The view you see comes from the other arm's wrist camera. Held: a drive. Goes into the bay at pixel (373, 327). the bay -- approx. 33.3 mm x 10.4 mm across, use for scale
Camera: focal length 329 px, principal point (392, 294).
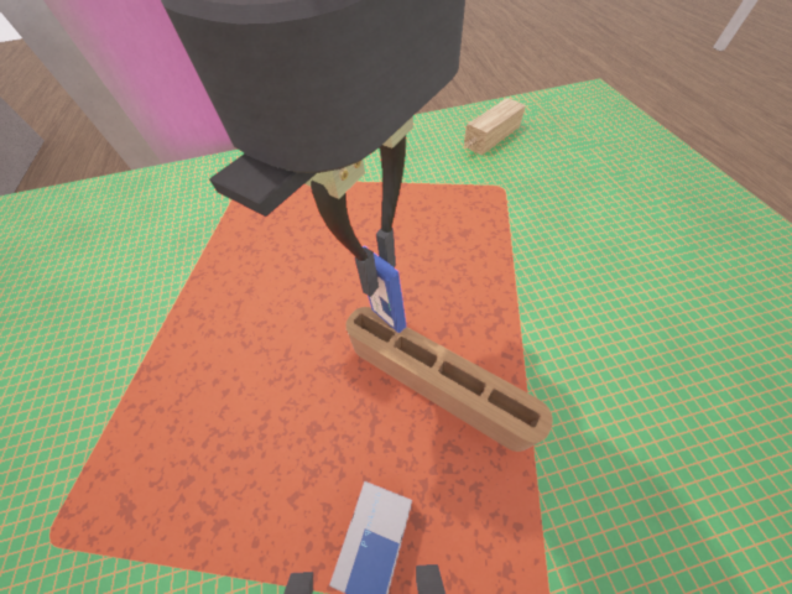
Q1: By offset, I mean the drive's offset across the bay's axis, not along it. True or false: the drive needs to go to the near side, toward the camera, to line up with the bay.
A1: True
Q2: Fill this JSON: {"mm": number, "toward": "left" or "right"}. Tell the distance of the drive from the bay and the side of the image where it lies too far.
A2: {"mm": 12.9, "toward": "right"}
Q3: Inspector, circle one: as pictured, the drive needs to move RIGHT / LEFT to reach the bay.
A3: Left
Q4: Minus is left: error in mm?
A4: 12.9 mm
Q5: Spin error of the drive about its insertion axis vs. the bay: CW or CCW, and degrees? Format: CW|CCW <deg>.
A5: CW 13
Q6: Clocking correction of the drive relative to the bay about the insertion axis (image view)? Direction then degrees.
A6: CCW 13 deg
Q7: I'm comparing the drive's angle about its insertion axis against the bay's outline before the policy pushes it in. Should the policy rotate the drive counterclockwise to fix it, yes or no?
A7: Yes.
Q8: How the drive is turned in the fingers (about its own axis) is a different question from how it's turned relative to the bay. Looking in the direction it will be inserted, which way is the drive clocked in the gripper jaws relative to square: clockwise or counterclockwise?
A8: Clockwise
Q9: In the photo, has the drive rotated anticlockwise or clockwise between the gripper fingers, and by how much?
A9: It has rotated 13° clockwise between the fingers.
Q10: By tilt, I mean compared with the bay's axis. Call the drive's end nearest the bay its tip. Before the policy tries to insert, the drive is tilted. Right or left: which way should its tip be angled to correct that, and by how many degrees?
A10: Left, 3 degrees
